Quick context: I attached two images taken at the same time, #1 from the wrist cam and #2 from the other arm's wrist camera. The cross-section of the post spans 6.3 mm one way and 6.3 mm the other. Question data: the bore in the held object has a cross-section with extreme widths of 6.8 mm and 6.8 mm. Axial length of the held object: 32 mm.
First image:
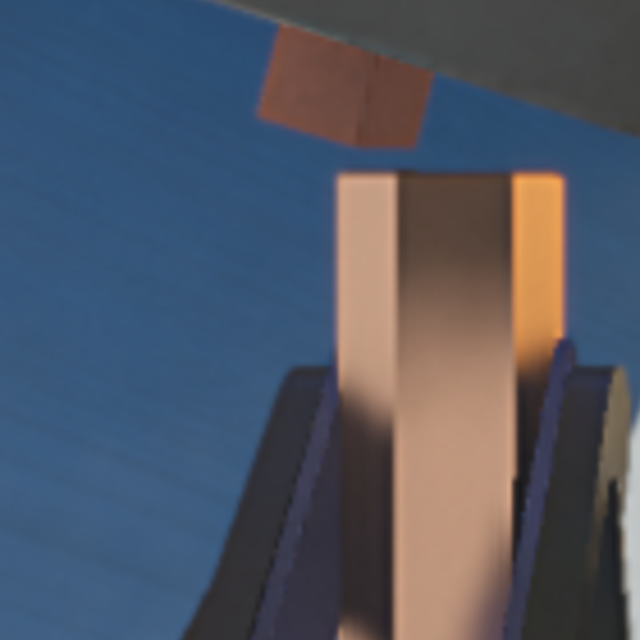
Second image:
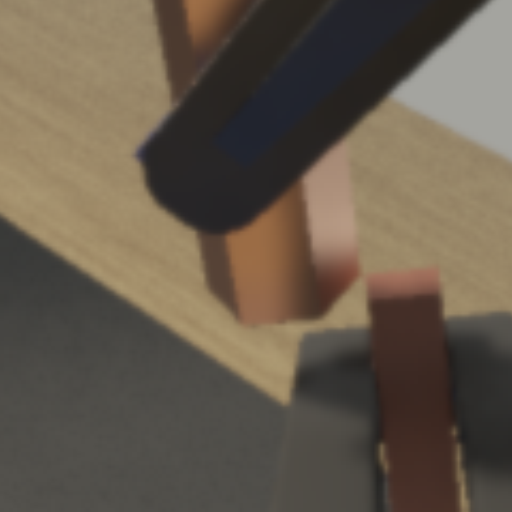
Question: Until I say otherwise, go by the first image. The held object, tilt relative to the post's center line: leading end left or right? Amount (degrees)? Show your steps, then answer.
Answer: Leading end at (452, 171)
20 mm back along its center line: (451, 506)
If it were straight, that would be at (372, 488)
The difference has a component of 78.0 px right
At about 17.05 px/mm, that's 78.0 / 17.05 = 4.6 mm
Its back end leans asin(4.6 / 20) = 13° that way, so its leading end points left
Final answer: 13° left
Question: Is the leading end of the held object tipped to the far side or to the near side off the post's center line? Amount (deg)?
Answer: 9° to the far side
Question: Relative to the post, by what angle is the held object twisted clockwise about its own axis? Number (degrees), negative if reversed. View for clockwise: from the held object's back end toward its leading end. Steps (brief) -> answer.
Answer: Across its leading end, its midline runs from (368, 172) to (538, 171)
Matched to the post, that would run from (369, 172) to (537, 171)
So it's rolled about 1° clockwise
Final answer: 1
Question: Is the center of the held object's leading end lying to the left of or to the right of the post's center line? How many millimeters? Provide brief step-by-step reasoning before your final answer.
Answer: Leading end at (452, 171), post at (337, 133)
Gap along the axis ≈ 1.7 mm
Pushed straight on, it lands at (459, 145)
Its miss has a component of 120.5 px right
Scale that way ≈ 18.17 px/mm
Offset = 120.5 / 18.17 = 6.6 mm
Final answer: 6.6 mm right
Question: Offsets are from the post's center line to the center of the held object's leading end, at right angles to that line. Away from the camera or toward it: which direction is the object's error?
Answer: Away from the camera.
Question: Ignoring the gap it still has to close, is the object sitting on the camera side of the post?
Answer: No
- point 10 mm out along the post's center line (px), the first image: (294, 308)
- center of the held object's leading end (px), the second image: (284, 284)
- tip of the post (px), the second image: (403, 283)
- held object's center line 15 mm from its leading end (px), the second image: (260, 128)
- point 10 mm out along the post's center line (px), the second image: (391, 169)
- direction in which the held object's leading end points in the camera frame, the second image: [0.08, 0.76, 0.64]
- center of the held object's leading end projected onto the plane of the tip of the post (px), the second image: (286, 303)
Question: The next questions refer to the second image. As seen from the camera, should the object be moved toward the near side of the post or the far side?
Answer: far
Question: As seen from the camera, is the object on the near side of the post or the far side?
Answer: near
